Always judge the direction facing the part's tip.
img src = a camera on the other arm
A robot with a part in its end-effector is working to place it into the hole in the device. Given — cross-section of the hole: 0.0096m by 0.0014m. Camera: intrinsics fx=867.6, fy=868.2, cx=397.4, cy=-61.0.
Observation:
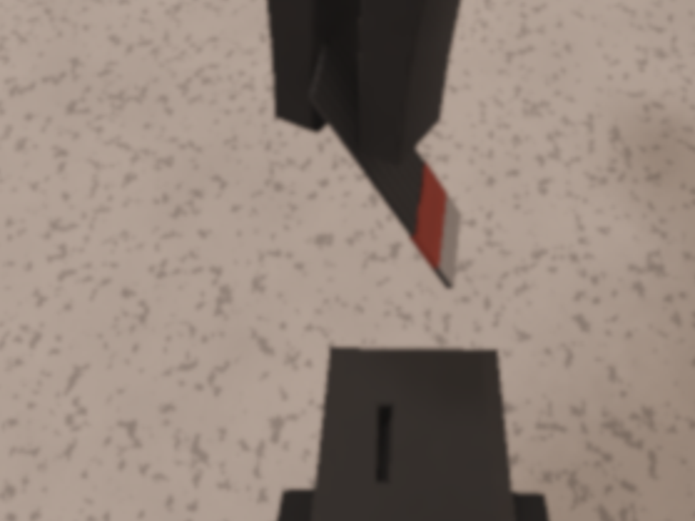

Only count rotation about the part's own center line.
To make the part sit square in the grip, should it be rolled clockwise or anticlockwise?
anticlockwise
